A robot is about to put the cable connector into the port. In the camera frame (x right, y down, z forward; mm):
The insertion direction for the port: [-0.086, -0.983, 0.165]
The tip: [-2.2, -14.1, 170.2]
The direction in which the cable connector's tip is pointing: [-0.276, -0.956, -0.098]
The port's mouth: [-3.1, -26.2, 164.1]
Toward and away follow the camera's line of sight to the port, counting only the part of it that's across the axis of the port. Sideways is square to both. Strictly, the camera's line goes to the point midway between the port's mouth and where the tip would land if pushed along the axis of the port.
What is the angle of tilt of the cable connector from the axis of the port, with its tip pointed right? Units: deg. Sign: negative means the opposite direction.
-11

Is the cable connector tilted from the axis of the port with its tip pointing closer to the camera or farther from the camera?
Closer

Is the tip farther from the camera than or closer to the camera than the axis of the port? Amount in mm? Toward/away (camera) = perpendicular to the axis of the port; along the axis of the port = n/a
8.0 mm farther
